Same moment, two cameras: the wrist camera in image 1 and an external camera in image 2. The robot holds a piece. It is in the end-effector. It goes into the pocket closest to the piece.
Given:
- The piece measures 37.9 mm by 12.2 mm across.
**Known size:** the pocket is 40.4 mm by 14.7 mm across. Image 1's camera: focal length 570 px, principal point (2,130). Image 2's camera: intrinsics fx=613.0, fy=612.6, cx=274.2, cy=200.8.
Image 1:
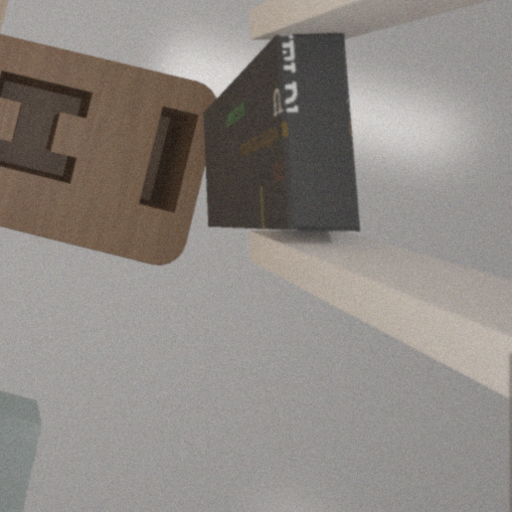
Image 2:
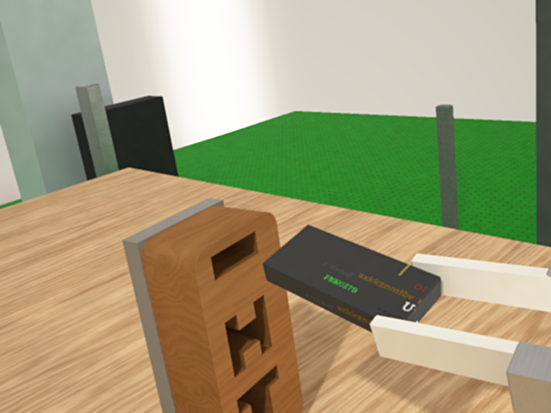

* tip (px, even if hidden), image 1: (224,169)
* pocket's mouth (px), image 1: (168,159)
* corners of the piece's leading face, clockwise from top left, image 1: (205,115), (238,114), (244,225), (209,224)
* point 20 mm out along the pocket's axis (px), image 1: (182,161)
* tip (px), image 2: (286,251)
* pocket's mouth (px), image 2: (235,254)
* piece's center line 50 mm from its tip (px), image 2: (361,284)
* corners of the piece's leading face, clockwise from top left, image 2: (262,263), (306,225), (308,240), (266,278)
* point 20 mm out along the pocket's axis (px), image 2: (262,259)
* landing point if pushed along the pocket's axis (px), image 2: (232,242)
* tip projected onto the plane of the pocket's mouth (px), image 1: (189,163)

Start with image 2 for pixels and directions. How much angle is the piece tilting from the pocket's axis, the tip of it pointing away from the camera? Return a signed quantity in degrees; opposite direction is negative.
1

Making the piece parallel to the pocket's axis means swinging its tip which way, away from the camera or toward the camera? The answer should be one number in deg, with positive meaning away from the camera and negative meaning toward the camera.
-1

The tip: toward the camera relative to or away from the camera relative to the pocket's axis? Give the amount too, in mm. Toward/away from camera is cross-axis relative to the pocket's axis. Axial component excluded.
toward, 4.6 mm

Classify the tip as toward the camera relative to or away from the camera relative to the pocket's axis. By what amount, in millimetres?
toward, 4.6 mm

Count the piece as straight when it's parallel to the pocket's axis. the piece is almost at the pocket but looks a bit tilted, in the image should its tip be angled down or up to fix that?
its tip should be angled down.

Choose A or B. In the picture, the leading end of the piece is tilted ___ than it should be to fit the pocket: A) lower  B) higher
B

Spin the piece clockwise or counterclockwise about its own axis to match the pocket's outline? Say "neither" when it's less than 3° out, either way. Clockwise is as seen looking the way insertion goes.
clockwise

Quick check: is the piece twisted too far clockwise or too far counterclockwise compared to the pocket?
counterclockwise
